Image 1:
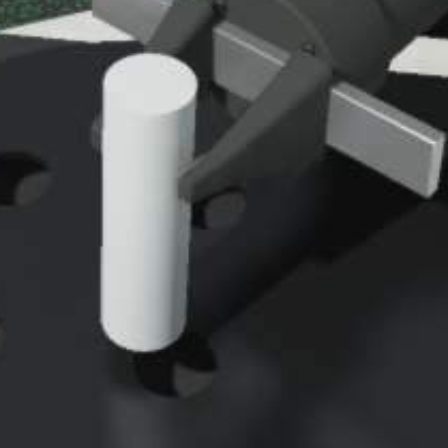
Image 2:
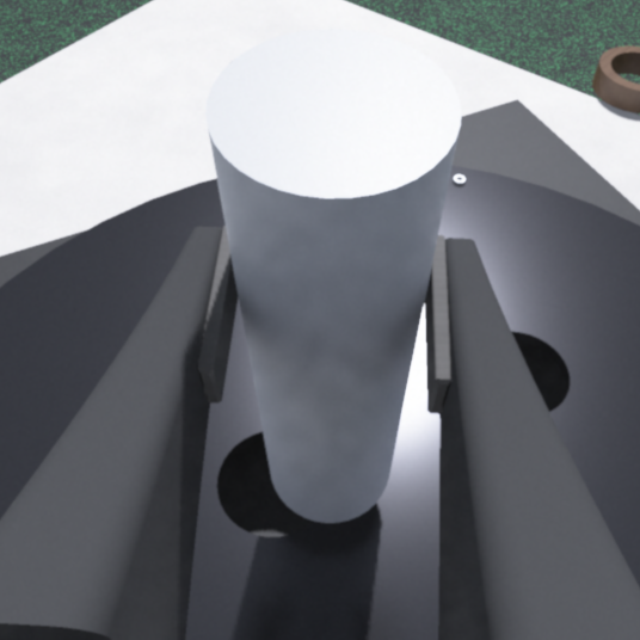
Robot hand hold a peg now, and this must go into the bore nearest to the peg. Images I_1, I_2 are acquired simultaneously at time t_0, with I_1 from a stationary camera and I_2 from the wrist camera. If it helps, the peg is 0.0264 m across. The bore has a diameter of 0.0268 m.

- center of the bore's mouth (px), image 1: (175, 362)
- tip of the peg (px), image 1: (143, 318)
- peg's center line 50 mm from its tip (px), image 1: (146, 203)
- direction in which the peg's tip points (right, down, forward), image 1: [-0.01, 0.83, 0.56]
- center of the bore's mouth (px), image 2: (274, 480)
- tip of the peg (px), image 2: (330, 463)
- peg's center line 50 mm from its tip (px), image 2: (331, 343)
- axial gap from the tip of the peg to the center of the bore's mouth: 11.3 mm
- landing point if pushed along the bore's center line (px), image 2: (329, 485)
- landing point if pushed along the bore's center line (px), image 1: (144, 341)
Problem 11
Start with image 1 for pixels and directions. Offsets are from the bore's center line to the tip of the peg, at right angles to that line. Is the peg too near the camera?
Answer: No
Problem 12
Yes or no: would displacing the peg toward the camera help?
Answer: Yes
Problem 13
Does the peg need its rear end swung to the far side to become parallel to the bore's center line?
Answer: no
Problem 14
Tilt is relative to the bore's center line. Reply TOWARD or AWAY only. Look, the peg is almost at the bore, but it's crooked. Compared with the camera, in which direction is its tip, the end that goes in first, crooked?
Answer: TOWARD
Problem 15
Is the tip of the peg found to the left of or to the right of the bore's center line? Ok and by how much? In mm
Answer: left, 9.3 mm
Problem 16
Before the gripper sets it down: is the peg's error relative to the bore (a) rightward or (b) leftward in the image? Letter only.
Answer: b
